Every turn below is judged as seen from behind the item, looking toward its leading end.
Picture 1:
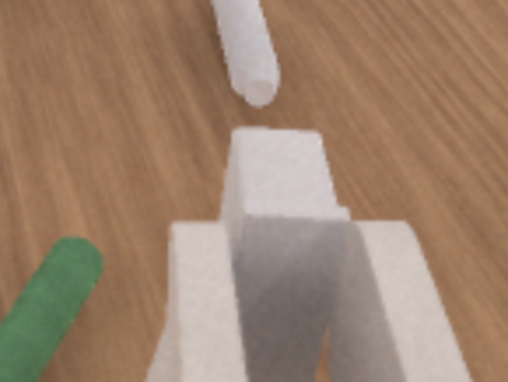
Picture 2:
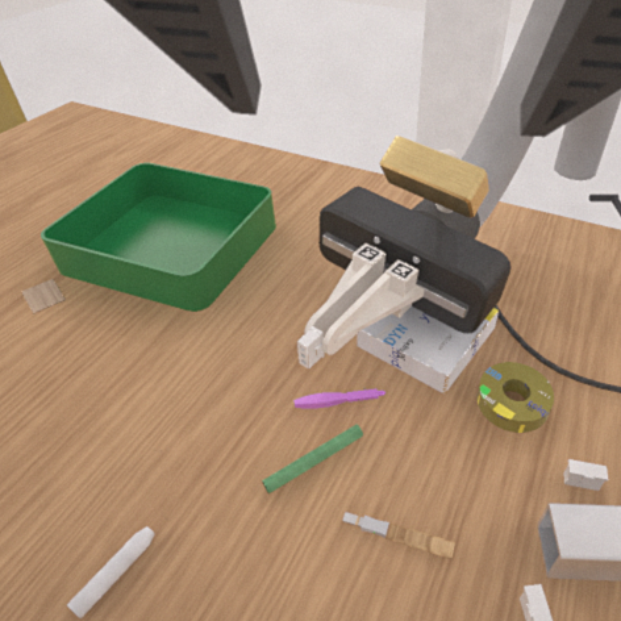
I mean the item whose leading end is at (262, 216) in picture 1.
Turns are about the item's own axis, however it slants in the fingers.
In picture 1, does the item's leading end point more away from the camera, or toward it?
Away
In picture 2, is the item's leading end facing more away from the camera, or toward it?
Toward
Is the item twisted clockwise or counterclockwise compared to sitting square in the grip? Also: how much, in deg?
Clockwise, 4°
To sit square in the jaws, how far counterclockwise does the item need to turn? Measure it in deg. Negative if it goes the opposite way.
4
